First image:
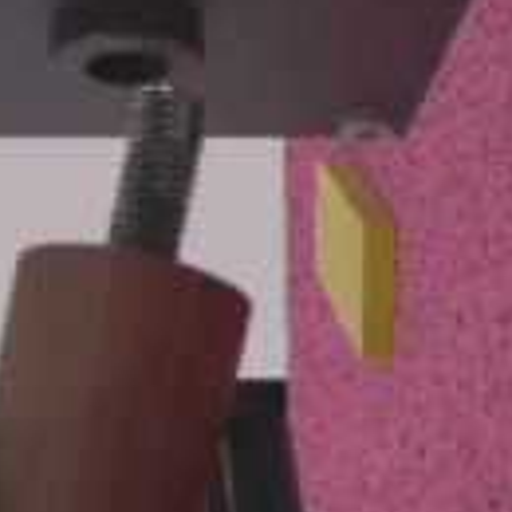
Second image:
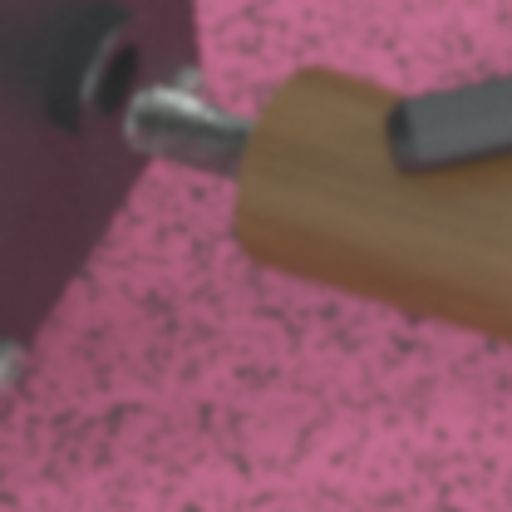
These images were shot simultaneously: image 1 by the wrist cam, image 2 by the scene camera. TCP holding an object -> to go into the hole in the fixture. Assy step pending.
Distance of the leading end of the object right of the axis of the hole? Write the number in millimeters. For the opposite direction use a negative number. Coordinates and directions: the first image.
4.9
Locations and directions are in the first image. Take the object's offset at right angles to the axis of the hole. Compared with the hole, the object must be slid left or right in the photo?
Left
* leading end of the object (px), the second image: [144, 118]
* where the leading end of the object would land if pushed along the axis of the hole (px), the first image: [174, 70]
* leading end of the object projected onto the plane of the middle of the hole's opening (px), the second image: [120, 107]
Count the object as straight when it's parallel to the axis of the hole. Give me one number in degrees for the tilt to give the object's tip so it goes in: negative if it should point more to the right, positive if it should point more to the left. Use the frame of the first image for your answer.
+12°
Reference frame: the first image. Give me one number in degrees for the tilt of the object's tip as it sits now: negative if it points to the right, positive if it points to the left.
-12°
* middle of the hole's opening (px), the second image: [118, 80]
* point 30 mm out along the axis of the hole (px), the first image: [128, 352]
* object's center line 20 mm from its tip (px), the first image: [135, 282]
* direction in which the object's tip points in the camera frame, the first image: [0.21, -0.94, 0.28]
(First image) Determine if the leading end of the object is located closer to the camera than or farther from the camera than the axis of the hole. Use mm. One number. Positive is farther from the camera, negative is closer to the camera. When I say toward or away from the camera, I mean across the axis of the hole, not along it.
0.6
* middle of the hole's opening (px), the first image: [126, 68]
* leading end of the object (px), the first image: [175, 99]
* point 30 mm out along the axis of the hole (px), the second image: [351, 183]
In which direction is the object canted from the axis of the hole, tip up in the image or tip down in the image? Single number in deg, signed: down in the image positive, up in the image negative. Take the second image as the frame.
5
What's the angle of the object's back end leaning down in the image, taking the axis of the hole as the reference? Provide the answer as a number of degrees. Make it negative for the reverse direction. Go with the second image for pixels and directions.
-5
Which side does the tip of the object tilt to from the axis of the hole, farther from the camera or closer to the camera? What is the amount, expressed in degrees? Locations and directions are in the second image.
11 degrees farther
